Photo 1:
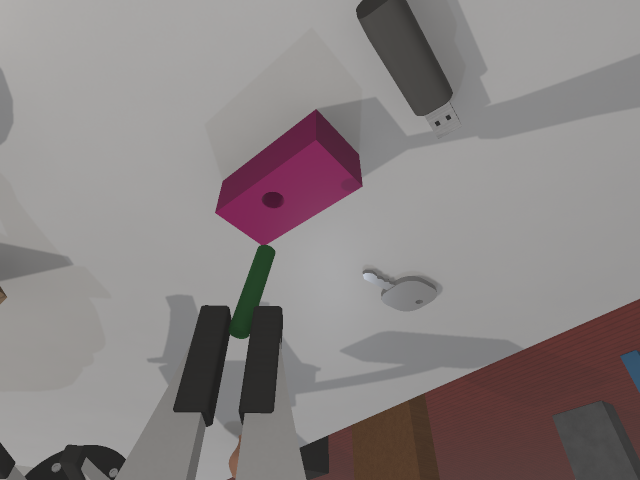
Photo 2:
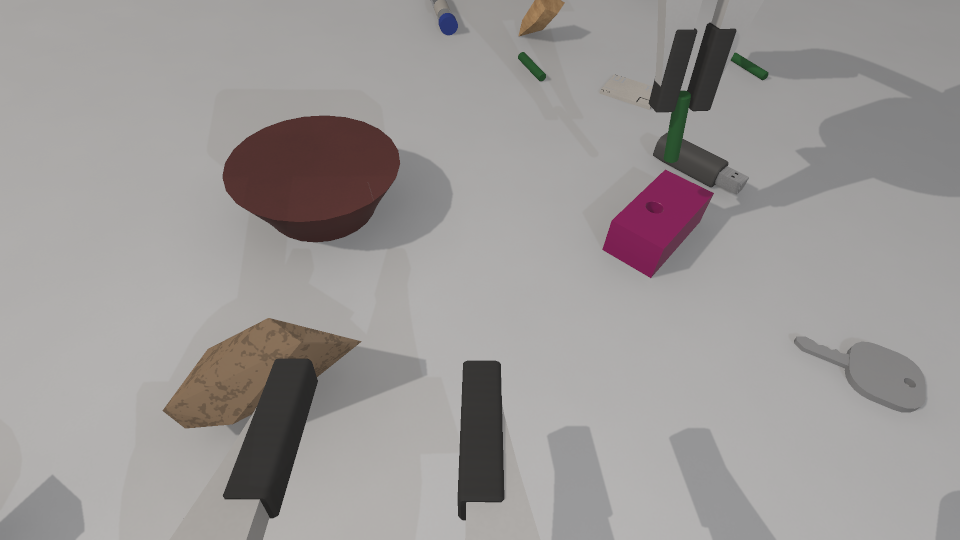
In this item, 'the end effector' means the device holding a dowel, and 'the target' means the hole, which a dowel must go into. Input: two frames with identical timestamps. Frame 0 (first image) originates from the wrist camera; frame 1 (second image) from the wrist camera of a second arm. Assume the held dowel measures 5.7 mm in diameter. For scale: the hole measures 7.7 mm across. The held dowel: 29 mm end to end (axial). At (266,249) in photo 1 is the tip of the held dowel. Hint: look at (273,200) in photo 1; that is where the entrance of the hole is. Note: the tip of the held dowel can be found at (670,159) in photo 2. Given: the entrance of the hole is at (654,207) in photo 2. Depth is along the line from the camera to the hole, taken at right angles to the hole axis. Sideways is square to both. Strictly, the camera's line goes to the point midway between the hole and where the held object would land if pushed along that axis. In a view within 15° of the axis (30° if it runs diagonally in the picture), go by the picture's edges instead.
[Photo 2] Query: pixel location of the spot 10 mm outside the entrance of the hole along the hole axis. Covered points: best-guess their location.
(661,189)
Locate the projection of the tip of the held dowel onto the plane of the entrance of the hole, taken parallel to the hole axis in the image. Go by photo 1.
(272,196)
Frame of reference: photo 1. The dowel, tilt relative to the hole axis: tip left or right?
right
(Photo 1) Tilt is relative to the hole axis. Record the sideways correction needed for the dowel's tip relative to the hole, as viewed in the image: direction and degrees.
Left, 10°
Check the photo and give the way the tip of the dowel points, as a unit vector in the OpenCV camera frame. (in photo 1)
[0.18, -0.73, 0.66]
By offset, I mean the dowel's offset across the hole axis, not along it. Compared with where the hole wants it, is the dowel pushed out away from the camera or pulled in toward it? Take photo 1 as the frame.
Pulled in
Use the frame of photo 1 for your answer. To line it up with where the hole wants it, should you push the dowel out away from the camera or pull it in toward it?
Push out
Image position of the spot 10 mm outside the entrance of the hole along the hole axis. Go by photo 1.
(271,220)
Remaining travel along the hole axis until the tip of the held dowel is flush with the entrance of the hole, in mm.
23.9 mm
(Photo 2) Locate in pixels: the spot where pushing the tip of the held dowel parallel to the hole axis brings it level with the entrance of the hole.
(653,204)
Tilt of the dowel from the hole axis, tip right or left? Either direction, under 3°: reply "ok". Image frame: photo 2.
right
